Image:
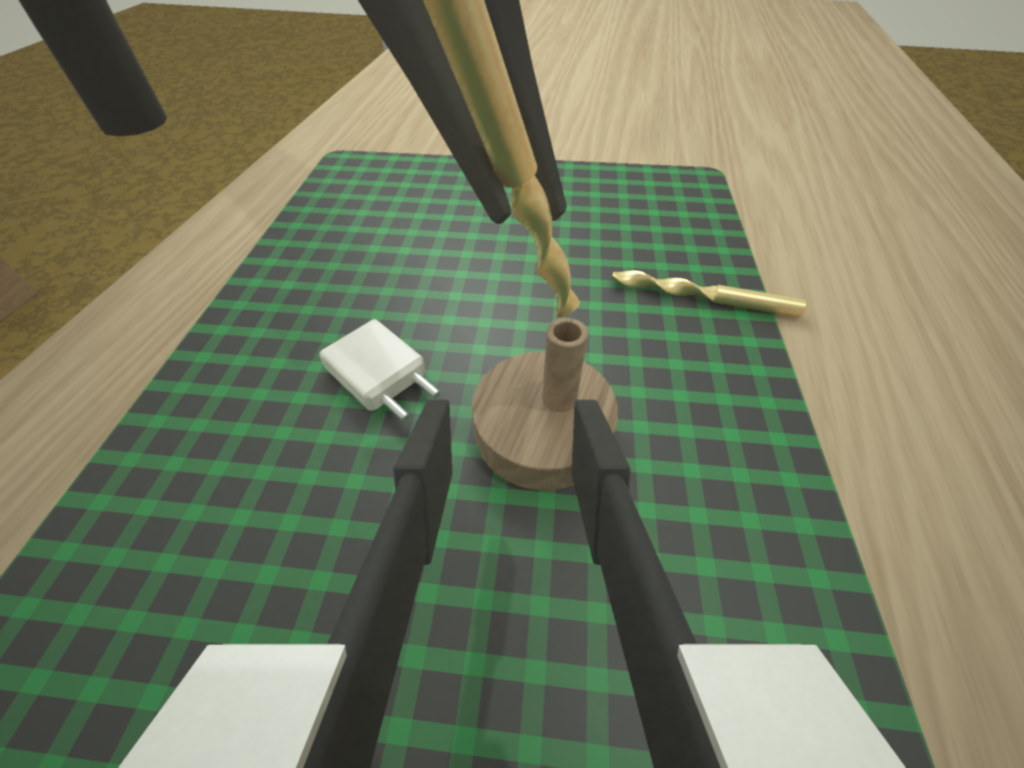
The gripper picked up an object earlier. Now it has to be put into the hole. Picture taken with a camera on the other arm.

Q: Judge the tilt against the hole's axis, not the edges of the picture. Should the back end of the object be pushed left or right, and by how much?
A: Right, 15.7°
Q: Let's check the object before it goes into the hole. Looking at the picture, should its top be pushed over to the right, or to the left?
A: Right
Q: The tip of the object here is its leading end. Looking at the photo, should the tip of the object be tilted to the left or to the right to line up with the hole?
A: To the left.
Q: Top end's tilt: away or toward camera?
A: toward
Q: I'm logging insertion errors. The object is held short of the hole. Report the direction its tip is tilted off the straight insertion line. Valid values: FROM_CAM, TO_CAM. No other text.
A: FROM_CAM
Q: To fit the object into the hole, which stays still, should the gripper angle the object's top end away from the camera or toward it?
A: Angle the top end 14.6 degrees away from the camera.
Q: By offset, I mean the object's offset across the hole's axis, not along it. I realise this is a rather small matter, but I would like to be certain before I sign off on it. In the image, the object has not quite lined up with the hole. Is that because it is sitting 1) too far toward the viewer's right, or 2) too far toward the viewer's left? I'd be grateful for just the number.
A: 2
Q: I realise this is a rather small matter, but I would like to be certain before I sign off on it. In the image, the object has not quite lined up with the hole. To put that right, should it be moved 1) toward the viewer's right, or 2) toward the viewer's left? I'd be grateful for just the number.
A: 1
